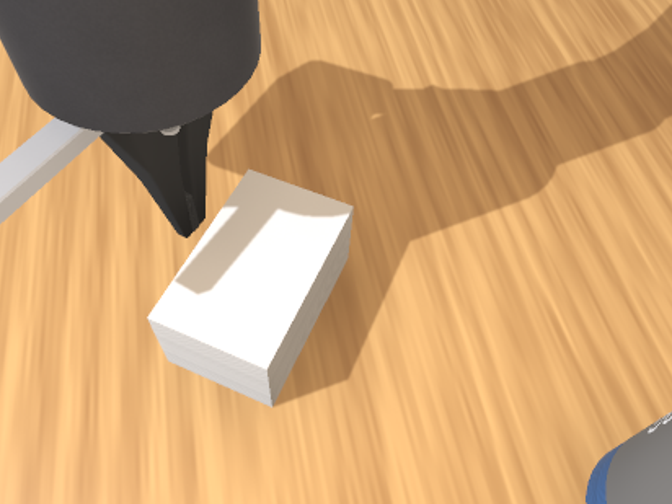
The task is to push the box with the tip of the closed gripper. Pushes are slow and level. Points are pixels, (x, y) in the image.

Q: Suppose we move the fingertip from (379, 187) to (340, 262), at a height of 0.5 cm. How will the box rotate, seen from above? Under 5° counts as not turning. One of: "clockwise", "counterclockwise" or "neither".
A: clockwise
